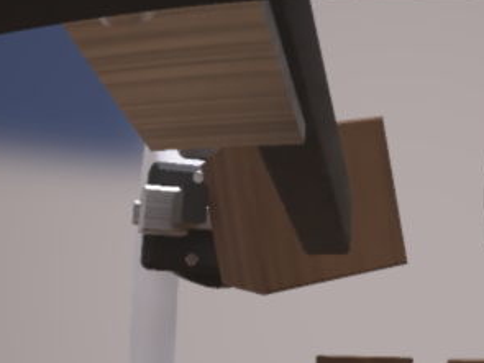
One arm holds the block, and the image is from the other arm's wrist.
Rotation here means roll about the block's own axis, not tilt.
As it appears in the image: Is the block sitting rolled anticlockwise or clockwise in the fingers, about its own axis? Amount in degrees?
anticlockwise, 15°
